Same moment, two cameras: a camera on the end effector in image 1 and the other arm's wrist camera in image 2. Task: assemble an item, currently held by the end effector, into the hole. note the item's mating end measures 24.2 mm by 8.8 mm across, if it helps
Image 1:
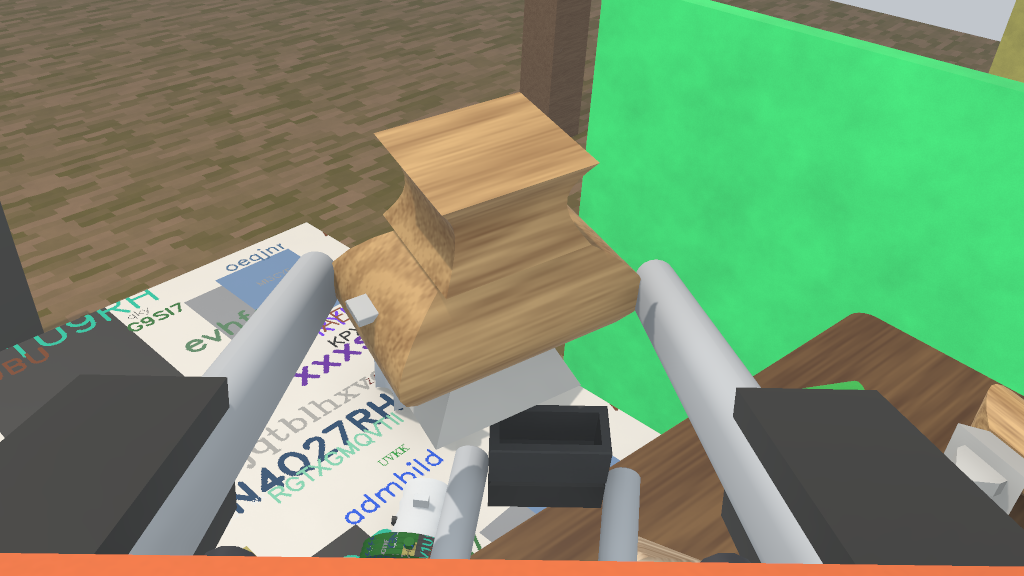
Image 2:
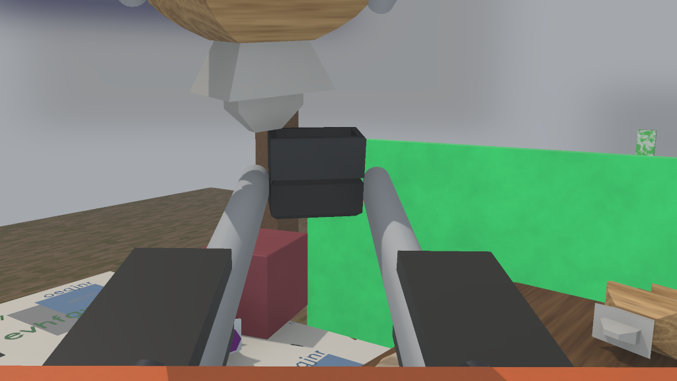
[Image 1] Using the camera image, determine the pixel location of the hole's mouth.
[550, 427]
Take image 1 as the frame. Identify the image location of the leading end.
[486, 414]
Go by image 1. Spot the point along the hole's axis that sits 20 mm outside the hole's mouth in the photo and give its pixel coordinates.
[556, 377]
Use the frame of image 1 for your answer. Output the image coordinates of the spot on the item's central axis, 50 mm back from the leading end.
[485, 265]
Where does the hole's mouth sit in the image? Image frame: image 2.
[315, 132]
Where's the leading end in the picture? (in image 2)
[265, 129]
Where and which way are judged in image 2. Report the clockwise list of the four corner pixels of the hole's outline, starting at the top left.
[275, 129], [351, 128], [357, 135], [277, 137]
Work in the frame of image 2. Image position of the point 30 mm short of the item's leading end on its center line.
[262, 32]
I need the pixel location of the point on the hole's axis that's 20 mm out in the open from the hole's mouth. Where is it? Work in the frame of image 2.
[317, 69]
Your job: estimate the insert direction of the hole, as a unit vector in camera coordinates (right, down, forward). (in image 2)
[-0.04, 0.94, 0.35]
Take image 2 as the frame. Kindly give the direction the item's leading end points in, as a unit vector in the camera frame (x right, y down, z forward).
[-0.01, 0.95, 0.32]
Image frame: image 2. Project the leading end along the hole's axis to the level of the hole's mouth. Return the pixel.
[265, 130]
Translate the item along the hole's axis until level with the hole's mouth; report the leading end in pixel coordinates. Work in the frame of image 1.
[486, 415]
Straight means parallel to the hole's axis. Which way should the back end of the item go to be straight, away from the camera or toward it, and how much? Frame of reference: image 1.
Toward the camera, 2.1 degrees.
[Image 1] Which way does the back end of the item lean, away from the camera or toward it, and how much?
Away from the camera, 2.1 degrees.
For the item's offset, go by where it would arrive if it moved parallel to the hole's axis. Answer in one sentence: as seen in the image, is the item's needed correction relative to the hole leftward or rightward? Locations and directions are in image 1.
Its needed correction is rightward.
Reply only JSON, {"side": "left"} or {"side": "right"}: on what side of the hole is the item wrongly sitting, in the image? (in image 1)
{"side": "left"}
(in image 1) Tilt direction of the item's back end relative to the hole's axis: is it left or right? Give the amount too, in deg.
Left, 1.4°
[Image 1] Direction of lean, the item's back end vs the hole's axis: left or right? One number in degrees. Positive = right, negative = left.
-1.4
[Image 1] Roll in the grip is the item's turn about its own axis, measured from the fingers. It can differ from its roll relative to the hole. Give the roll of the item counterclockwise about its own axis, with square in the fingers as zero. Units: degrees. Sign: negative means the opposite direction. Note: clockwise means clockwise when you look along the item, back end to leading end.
29.7
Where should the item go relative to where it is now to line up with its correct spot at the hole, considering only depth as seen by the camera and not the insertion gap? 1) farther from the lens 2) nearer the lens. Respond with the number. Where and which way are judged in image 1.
2
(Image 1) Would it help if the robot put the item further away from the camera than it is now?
No
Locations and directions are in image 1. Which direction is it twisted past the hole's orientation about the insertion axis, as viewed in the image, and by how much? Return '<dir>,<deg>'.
counterclockwise,29.7
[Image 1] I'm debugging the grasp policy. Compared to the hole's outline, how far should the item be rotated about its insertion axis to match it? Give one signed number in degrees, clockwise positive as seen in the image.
29.7°
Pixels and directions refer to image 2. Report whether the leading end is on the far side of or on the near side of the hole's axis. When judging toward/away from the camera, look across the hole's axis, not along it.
Far side
